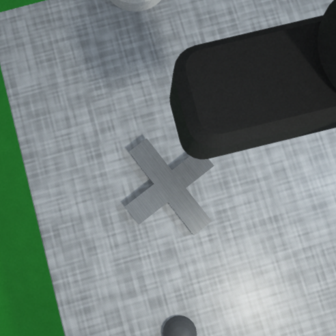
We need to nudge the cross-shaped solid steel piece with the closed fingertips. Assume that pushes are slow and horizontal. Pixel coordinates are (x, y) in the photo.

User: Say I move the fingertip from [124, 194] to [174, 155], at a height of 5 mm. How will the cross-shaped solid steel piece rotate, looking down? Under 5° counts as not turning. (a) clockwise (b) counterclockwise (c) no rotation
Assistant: a

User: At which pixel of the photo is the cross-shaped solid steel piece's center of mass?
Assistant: [169, 186]

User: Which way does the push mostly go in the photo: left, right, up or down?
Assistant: right
